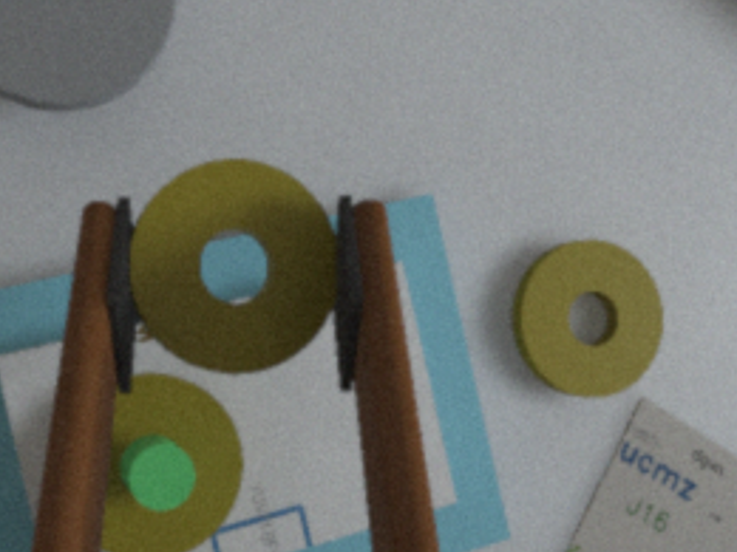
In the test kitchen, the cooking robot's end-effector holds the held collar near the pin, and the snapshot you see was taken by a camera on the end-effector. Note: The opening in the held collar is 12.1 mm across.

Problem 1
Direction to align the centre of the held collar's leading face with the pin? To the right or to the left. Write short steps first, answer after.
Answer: Leading end at (231, 267), pin at (162, 477)
Gap along the axis ≈ 14.3 mm
Pushed straight on, it lands at (213, 271)
Its miss has a component of 50.6 px to the right
Scale that way ≈ 5.63 px/mm
Offset = 50.6 / 5.63 = 9.0 mm
Answer: Left
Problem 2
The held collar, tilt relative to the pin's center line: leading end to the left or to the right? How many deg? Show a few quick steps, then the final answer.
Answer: Leading end at (231, 267)
10 mm back along its center line: (245, 264)
If it were straight, that would be at (245, 264)
The difference has a component of 0.0 px to the left
At about 6.33 px/mm, that's 0.0 / 6.33 = 0.0 mm
Its tail end leans asin(0.0 / 10) = 0° that way
Answer: 0°
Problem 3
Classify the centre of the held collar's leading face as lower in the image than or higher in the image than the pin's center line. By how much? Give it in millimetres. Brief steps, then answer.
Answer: Leading end at (231, 267), pin at (162, 477)
Gap along the axis ≈ 14.3 mm
Pushed straight on, it lands at (213, 271)
Its miss has a component of 205.5 px toward the top of the picture
Scale that way ≈ 5.73 px/mm
Offset = 205.5 / 5.73 = 35.9 mm
Answer: Higher, 35.9 mm
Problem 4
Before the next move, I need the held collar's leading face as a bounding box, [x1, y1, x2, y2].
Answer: [126, 163, 330, 372]
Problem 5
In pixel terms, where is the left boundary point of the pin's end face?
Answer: (129, 478)
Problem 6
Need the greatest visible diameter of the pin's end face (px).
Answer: 68 px
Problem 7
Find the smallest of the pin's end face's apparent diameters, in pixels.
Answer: 64 px
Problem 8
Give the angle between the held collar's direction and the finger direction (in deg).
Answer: 49°
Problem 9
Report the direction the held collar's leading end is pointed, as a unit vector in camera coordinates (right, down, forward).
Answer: [-0.23, 0.04, 0.97]
